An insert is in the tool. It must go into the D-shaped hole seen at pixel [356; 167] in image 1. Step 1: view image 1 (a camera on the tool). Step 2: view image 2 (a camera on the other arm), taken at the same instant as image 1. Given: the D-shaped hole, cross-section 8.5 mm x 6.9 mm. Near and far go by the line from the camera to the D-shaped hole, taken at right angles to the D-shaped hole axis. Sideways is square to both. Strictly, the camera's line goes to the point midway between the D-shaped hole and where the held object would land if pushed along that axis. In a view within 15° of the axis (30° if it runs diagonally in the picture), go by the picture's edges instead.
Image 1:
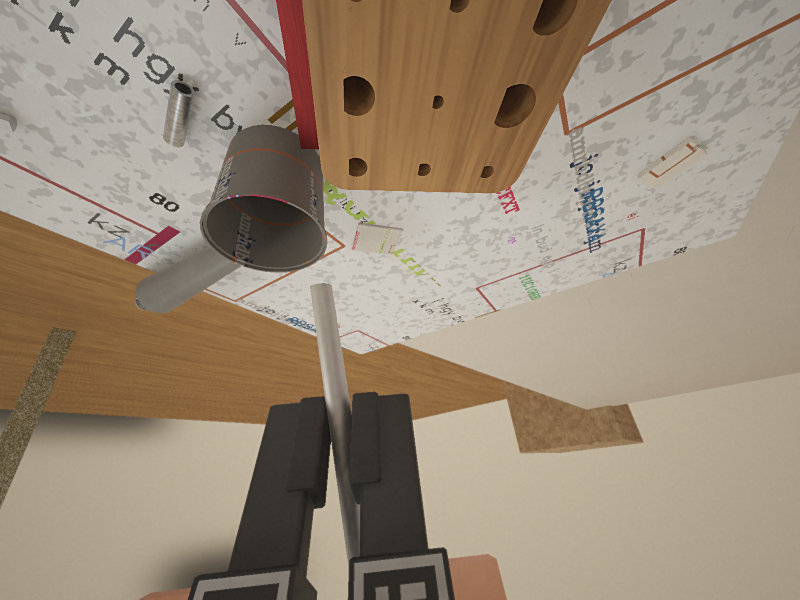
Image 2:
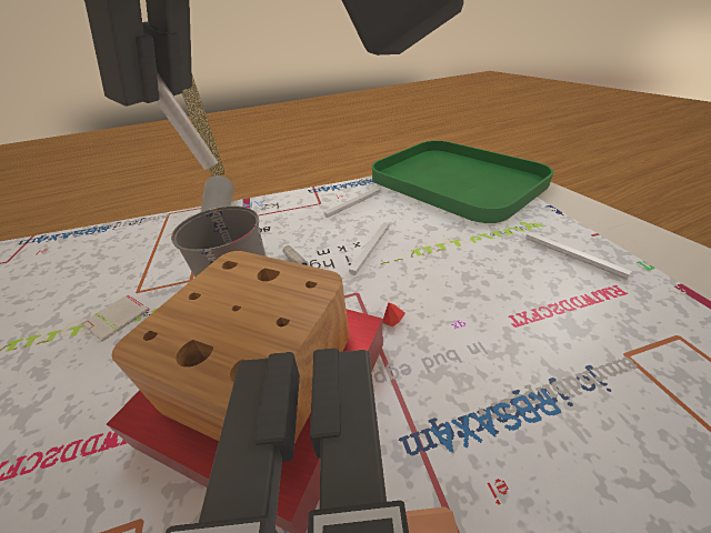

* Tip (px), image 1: [319, 287]
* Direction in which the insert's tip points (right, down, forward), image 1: [-0.19, -0.95, 0.23]
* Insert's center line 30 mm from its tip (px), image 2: [166, 101]
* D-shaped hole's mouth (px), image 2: [229, 264]

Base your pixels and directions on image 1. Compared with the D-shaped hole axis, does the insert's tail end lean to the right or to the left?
Right

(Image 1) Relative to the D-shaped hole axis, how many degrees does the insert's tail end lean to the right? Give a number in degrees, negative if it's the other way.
9
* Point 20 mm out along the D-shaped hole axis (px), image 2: [217, 234]
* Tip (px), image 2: [211, 165]

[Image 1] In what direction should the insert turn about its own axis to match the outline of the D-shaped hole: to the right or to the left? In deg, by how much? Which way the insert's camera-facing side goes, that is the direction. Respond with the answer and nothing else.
Right, 6°
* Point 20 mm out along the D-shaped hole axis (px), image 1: [357, 206]
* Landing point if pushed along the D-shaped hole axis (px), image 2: [242, 251]
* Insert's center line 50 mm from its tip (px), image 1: [345, 469]

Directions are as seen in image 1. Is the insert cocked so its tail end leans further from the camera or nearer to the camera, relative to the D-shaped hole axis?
Further

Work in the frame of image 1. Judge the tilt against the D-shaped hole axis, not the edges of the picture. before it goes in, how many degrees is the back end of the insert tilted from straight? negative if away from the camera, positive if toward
-14°
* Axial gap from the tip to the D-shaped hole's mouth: 51.8 mm
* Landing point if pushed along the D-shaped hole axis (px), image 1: [323, 169]

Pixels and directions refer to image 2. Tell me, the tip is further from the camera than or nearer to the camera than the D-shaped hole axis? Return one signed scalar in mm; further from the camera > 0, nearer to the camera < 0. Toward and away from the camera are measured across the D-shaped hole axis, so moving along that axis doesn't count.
8.6

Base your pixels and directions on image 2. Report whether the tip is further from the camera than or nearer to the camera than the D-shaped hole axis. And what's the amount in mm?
Further, 8.6 mm
